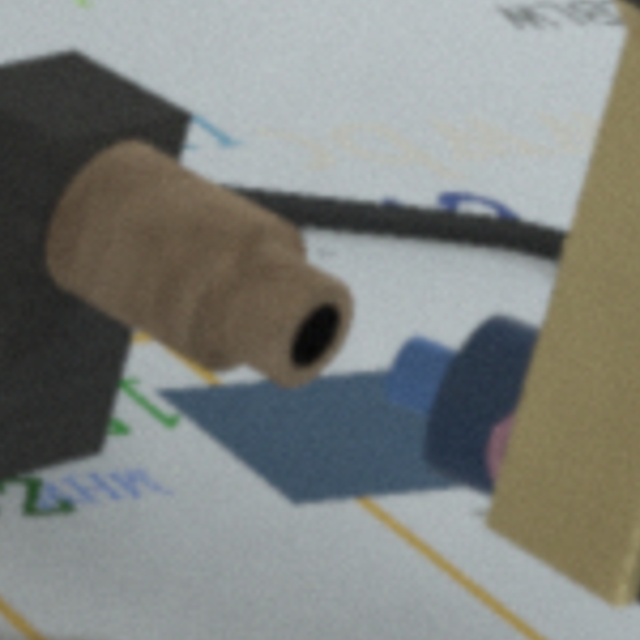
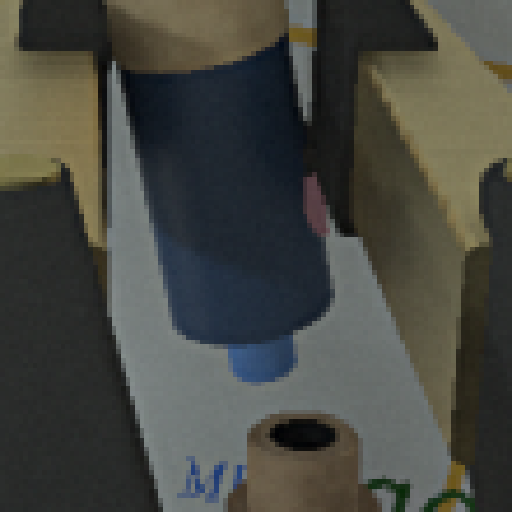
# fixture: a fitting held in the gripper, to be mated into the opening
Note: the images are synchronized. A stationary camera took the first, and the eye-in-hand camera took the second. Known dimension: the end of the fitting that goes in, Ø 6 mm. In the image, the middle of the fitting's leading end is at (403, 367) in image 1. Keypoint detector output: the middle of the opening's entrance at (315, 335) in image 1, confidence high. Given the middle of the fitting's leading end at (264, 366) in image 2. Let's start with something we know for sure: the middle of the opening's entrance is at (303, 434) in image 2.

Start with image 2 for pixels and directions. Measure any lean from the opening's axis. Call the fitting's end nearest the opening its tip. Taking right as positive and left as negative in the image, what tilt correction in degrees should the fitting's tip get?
-10°

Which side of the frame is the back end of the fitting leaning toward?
Left

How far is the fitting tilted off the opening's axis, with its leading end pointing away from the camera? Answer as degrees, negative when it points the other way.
4
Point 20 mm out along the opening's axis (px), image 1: (504, 443)
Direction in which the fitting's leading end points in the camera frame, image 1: [-0.72, -0.36, 0.60]
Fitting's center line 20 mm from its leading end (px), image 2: (224, 163)
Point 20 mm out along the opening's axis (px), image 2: (304, 228)
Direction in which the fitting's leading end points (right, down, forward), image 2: [0.20, 0.91, 0.37]
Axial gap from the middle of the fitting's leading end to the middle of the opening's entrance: 6.8 mm
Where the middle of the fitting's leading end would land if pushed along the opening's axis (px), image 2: (264, 434)
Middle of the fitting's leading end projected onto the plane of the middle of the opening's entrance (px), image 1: (340, 331)
